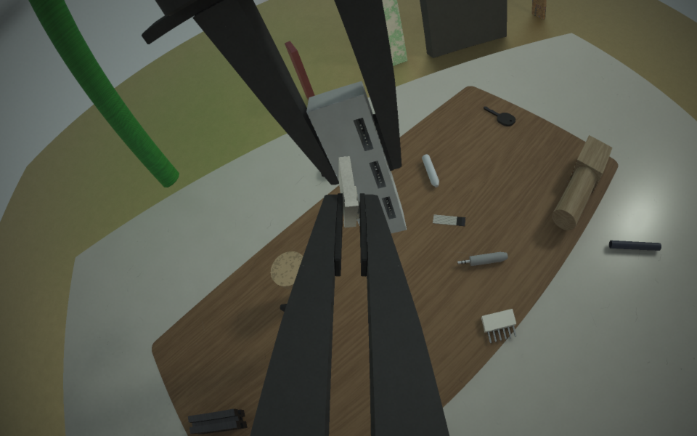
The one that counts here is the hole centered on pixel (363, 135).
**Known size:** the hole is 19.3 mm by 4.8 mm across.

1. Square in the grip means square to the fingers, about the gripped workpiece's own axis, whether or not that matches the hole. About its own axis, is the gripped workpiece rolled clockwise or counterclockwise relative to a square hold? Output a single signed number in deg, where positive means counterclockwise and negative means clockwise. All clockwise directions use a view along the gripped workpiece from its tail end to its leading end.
-1.8
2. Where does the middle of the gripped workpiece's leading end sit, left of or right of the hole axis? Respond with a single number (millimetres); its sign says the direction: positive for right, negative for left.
-10.2
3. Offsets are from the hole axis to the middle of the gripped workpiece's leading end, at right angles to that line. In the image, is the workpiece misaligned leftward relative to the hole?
Yes
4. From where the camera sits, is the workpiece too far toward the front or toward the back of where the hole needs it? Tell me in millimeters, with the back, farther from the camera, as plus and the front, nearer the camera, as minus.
+1.0 mm
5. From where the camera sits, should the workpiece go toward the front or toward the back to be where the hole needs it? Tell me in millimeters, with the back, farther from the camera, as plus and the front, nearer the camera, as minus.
-1.0 mm
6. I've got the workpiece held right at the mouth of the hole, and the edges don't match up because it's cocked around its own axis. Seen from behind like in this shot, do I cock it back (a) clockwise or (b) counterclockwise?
b
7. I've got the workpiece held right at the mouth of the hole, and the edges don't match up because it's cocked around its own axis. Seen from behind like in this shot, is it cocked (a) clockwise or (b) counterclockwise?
a
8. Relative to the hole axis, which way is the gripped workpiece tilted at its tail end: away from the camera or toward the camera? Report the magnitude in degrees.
away, 19.3°
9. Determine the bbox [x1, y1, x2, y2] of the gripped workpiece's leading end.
[338, 155, 349, 180]
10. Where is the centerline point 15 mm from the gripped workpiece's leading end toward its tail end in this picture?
(348, 199)
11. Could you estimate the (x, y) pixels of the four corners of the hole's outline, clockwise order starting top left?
(353, 120), (362, 117), (373, 148), (364, 151)
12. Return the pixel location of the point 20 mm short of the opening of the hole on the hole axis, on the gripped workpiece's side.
(366, 159)
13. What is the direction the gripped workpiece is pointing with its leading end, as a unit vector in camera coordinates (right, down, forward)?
[-0.13, -0.91, 0.39]
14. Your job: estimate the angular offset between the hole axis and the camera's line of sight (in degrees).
32.7°
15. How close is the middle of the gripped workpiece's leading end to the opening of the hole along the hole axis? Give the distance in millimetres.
24.4 mm
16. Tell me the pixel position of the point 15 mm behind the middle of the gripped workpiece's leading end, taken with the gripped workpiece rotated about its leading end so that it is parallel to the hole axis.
(344, 192)
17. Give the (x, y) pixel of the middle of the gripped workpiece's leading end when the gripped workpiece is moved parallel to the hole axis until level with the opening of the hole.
(343, 138)
